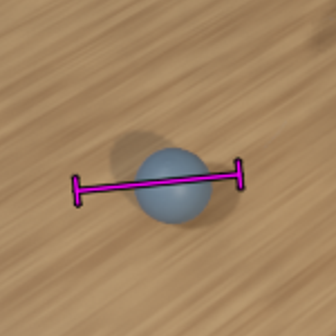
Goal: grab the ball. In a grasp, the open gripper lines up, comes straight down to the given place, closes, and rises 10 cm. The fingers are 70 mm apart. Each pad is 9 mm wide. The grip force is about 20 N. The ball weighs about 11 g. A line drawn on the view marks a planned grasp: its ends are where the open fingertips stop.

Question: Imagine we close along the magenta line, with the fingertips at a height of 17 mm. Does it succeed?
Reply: Yes.
